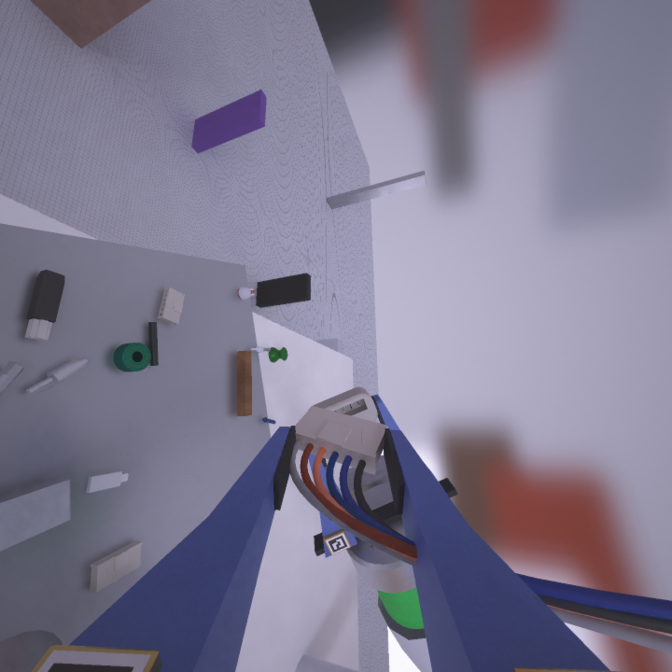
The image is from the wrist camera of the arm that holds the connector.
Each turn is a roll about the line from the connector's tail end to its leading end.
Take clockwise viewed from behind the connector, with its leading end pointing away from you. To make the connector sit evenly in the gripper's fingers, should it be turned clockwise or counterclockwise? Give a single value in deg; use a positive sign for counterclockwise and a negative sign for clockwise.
-2.2
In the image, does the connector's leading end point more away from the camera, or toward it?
Away
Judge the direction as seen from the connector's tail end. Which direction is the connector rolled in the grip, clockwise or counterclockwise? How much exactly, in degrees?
Counterclockwise, 2.2°
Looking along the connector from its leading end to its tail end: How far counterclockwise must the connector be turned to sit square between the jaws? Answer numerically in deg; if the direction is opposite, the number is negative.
2.2
